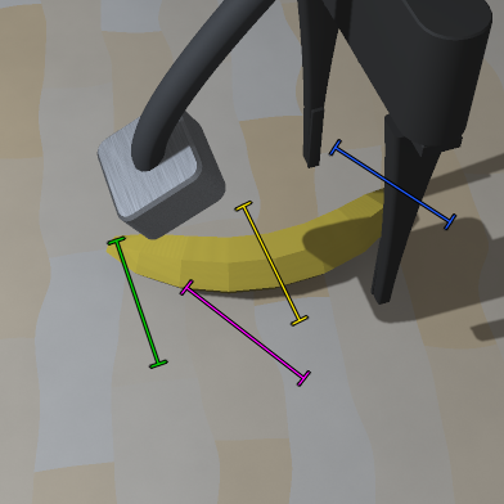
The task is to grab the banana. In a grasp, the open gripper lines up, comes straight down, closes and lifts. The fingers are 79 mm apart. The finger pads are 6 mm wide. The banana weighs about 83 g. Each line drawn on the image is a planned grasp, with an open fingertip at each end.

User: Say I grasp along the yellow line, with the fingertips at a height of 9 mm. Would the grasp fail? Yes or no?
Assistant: No
